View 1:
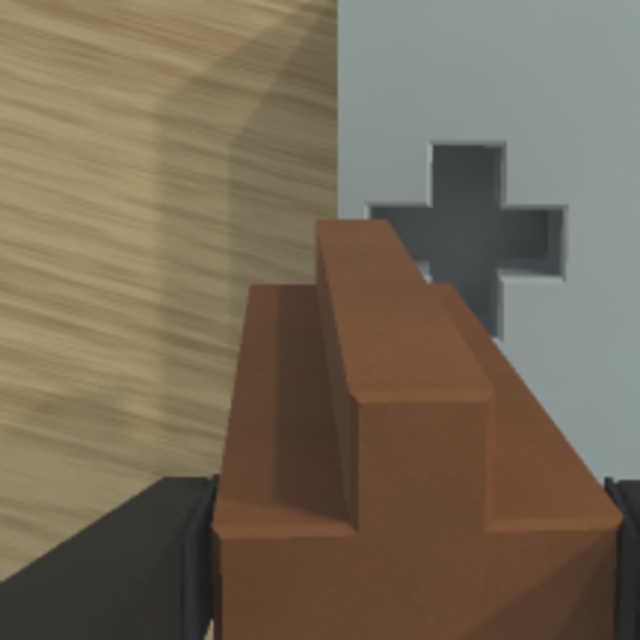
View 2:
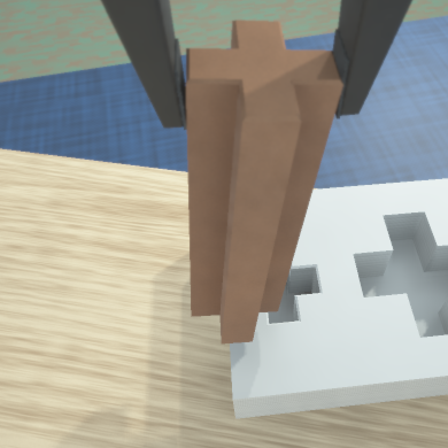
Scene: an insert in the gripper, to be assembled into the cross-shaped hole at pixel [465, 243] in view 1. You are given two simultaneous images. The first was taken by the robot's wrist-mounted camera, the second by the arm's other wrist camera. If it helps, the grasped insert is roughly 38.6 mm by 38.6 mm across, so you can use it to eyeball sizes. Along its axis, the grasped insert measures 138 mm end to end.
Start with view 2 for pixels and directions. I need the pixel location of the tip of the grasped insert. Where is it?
[234, 300]
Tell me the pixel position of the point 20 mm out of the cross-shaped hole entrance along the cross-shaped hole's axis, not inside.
[280, 263]
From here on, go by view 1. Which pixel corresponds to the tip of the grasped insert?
[350, 317]
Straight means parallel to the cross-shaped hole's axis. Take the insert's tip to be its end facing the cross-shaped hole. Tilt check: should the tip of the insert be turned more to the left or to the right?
right
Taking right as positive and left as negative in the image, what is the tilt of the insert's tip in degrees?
-5°
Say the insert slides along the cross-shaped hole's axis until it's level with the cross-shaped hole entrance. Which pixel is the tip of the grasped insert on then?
[354, 305]
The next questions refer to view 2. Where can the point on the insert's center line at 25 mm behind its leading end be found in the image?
[237, 274]
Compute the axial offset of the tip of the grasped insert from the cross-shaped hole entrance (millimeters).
13
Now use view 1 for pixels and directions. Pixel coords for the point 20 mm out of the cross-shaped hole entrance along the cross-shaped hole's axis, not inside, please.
[469, 257]
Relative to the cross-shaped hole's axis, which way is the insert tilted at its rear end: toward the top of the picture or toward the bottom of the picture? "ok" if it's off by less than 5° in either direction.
ok
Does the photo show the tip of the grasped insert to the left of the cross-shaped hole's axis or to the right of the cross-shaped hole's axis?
left
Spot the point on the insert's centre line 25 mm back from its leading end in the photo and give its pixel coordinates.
[357, 344]
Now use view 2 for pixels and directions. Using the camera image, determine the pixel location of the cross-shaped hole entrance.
[278, 282]
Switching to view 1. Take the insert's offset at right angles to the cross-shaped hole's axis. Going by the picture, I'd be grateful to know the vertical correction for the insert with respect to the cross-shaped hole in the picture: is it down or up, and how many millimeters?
Up, 13 mm
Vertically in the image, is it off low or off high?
Low
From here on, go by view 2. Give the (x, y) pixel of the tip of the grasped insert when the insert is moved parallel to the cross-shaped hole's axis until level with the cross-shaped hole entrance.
[235, 312]
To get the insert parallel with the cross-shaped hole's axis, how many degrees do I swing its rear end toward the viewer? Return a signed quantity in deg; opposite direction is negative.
0
